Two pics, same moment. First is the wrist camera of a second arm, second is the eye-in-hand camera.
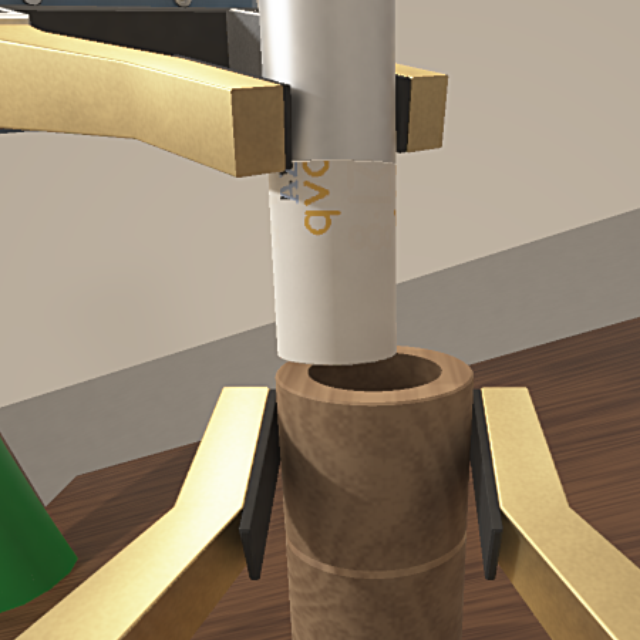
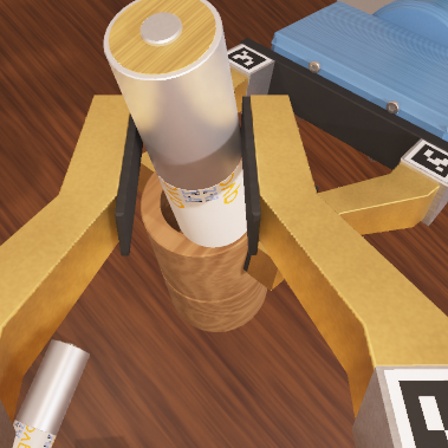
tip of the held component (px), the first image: (337, 354)
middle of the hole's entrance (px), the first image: (374, 370)
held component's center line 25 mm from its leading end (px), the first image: (333, 206)
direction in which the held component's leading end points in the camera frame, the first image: [0.01, 0.96, 0.30]
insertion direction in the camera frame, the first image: [0.00, 0.93, 0.37]
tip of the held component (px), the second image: (215, 211)
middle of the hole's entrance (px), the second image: (202, 198)
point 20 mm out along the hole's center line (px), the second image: (194, 157)
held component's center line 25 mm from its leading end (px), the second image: (201, 164)
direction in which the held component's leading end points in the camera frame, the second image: [0.13, 0.58, 0.81]
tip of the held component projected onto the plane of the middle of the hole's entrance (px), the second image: (216, 215)
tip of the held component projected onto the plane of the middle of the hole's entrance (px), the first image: (338, 367)
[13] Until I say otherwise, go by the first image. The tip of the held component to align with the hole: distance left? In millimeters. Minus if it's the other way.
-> -7
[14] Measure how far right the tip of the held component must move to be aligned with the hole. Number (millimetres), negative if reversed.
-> 7
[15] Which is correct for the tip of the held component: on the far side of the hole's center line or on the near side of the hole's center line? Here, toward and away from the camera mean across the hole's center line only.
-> far side
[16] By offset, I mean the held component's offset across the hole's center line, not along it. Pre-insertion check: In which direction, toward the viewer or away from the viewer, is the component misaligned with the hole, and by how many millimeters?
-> Away from the viewer, 2 mm
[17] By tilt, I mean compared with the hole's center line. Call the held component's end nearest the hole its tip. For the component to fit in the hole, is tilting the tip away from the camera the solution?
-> Yes
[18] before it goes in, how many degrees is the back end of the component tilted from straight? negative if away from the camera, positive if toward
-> -5°
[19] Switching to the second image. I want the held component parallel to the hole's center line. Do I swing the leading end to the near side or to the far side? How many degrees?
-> 3° to the near side
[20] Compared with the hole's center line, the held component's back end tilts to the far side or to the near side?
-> near side
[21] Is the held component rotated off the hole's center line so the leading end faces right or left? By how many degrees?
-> 3° right
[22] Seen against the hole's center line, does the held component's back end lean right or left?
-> left
